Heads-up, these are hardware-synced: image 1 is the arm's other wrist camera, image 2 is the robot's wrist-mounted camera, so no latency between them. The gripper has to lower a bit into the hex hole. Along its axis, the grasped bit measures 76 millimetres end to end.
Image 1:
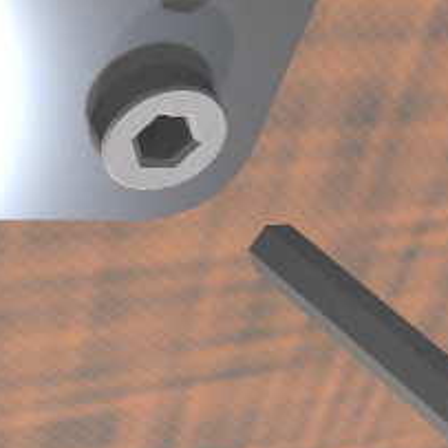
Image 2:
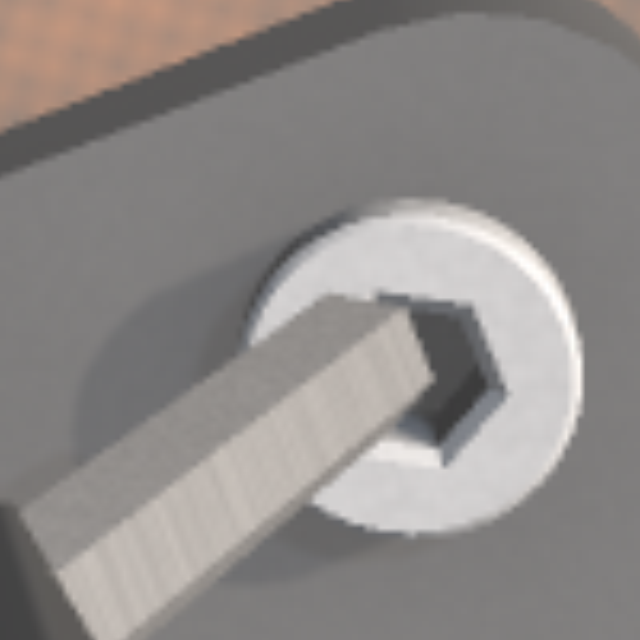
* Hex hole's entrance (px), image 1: (167,141)
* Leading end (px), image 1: (270,245)
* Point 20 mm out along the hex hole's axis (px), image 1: (238,265)
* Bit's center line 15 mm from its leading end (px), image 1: (352,315)
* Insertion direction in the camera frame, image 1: [-0.48, -0.73, 0.49]
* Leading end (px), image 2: (359,362)
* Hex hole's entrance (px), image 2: (408,380)
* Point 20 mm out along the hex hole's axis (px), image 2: (412,489)
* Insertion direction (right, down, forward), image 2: [0.26, -0.20, 0.95]
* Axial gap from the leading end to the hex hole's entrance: 17.3 mm
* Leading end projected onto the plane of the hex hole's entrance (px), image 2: (360,279)
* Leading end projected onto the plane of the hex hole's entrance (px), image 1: (207,141)

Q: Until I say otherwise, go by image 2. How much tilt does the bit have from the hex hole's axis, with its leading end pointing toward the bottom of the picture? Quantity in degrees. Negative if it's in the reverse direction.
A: -1

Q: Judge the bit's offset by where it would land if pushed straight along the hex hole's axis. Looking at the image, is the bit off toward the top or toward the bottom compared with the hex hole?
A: It's off toward the top of the image.

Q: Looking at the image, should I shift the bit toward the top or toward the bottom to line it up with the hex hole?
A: Shift it toward the bottom of the image.

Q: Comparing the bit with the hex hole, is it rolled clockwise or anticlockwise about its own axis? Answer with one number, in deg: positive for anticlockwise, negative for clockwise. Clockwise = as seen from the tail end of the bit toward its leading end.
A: 1

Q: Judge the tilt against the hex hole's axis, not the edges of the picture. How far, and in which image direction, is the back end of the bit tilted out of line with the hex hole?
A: 15° to the left

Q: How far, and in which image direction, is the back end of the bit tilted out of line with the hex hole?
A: 15° to the left

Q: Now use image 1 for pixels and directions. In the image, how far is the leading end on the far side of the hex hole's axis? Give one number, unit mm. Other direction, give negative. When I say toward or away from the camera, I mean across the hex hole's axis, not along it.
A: 3.1
